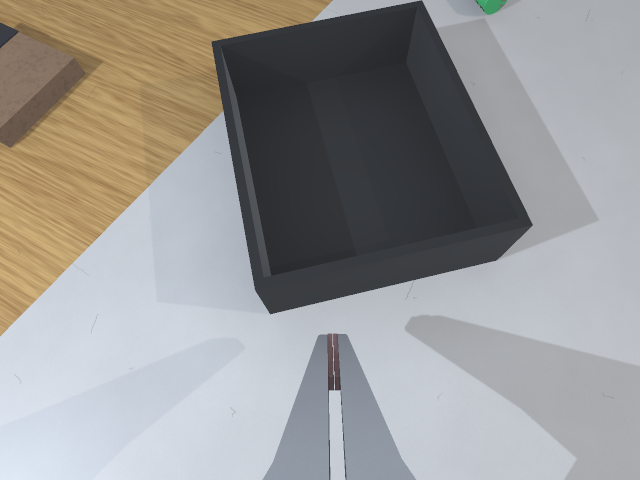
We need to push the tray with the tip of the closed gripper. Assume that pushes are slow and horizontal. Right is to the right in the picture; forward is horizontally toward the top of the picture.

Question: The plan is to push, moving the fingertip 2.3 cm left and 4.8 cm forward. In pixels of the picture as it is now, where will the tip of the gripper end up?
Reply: [274, 220]

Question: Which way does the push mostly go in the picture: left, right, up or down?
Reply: up

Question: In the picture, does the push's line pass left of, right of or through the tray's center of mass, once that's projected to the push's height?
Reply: Left of it

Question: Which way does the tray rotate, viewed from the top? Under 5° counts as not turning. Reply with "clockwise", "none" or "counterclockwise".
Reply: clockwise

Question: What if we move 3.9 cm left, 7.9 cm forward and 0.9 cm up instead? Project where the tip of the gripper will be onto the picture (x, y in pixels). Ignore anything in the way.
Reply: [236, 142]

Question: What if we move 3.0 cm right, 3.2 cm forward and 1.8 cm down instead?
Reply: [403, 269]

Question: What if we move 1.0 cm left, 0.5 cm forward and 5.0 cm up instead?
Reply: [293, 284]

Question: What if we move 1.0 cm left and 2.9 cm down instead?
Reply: [309, 351]

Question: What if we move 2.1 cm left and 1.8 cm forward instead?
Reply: [277, 290]
